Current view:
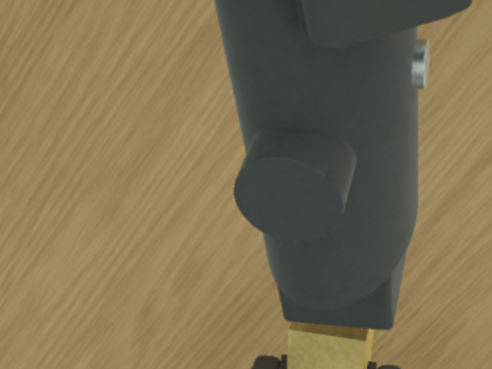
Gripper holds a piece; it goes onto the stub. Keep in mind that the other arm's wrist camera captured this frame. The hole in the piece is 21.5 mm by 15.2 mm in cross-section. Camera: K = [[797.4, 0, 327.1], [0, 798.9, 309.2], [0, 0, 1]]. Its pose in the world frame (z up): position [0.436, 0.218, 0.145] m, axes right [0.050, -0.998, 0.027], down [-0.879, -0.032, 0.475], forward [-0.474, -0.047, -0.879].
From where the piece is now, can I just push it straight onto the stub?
No. Swing the piece's back end 7° to the right and 13° further from the camera, pivoting on its leading end. Move the piece 2.0 mm to the left. Then slide it straight on.
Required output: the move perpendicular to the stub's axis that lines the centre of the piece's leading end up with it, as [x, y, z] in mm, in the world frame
[0.1, 2.0, -0.6]
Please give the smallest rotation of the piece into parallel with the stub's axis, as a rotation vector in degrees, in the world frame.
[1, 13, -8]
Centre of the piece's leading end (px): (349,272)
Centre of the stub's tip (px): (336,302)
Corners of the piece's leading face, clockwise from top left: (311,220), (411,227), (392,332), (281,321)
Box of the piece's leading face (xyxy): [281, 220, 411, 332]
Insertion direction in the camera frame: [-0.05, 0.80, 0.59]
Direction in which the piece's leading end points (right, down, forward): [0.09, 0.65, 0.75]
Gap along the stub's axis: 7.3 mm
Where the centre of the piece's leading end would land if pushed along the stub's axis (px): (346,304)
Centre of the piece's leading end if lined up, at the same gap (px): (338,270)
